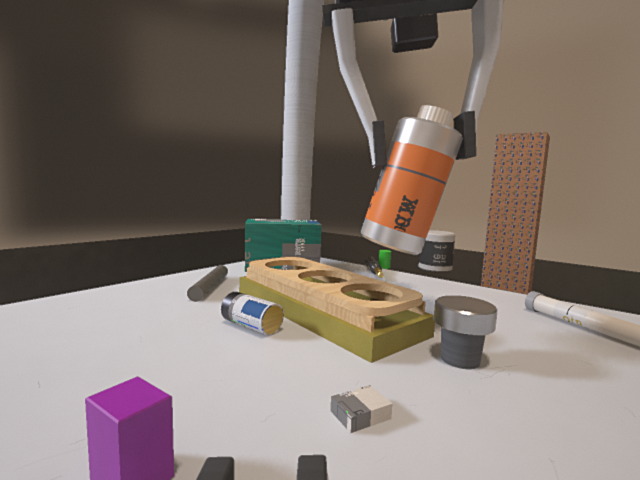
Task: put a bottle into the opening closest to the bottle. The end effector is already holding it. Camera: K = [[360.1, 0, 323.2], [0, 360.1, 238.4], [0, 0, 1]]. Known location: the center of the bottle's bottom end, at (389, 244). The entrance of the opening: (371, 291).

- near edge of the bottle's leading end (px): (390, 248)
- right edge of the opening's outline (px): (402, 294)
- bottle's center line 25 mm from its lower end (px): (400, 213)
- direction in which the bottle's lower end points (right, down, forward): [-0.30, 0.94, 0.16]
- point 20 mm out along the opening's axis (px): (372, 267)
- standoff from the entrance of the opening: 0.0421 m
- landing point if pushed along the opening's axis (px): (386, 296)

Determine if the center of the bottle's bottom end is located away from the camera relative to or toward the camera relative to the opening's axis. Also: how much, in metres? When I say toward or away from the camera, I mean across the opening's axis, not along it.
Unclear from this view: somewhere between 0.0160 m toward and 0.0030 m toward. I'd look again from closer, or from another side.
